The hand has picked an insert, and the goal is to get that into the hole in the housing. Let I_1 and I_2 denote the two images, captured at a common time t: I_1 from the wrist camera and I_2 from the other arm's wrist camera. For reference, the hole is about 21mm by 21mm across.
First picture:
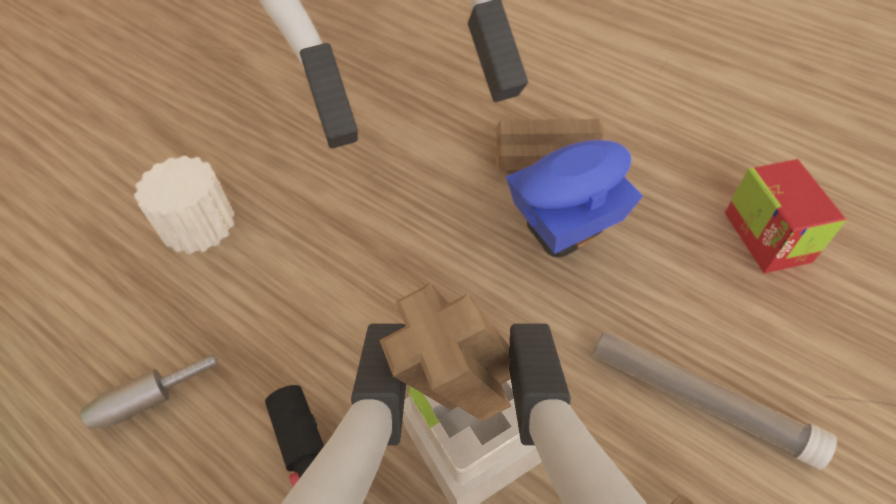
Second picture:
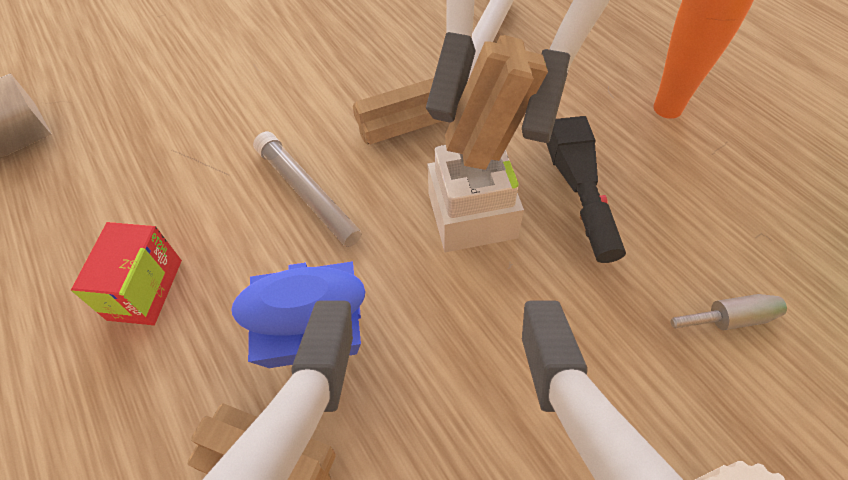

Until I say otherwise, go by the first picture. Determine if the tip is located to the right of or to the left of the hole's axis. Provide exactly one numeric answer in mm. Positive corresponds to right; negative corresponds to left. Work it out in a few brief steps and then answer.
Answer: Tip at (481, 378), hole at (474, 402)
Gap along the axis ≈ 10.3 mm
Pushed straight in, it lands at (480, 394)
Its miss has a component of 5.7 px right
Scale that way ≈ 3.81 px/mm
Offset = 5.7 / 3.81 = 1.5 mm
Final answer: 1.5
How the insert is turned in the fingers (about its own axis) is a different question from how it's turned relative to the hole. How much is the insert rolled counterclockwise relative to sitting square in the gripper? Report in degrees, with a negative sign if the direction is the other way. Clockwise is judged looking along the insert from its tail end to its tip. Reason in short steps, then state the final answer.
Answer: Across its tip, its midline runs from (450, 394) to (512, 362)
Square in the fingers, that would run from (447, 380) to (515, 375)
So it's rolled about 23° counterclockwise
Final answer: 23
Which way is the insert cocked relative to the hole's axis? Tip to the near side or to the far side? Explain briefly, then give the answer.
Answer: Tip at (481, 378)
30 mm back along its center line: (445, 347)
If it were straight, that would be at (483, 318)
The difference has a component of 26.1 px to the near side
At about 4.25 px/mm, that's 26.1 / 4.25 = 6.1 mm
Its tail end leans asin(6.1 / 30) = 12° that way, so its tip points to the far side
Final answer: Far side
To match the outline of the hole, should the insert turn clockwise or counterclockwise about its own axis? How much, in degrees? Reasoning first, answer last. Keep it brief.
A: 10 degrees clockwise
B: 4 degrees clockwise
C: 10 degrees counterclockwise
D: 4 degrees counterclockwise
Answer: Across its tip, its midline runs from (450, 394) to (512, 362)
Matched to the hole, that would run from (453, 399) to (509, 357)
So it's rolled about 10° clockwise
Final answer: C
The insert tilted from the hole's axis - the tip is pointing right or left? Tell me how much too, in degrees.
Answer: 15 degrees right
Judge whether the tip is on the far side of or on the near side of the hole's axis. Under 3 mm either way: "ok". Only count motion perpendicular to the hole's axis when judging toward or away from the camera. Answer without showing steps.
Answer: ok
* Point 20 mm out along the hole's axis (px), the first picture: (475, 369)
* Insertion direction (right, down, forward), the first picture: [0.03, 0.59, 0.81]
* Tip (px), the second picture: (471, 150)
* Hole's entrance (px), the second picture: (475, 165)
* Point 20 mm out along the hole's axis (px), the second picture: (478, 127)
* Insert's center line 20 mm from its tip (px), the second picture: (491, 107)
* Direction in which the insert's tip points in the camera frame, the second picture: [-0.29, 0.60, 0.74]
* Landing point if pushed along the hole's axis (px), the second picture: (469, 169)
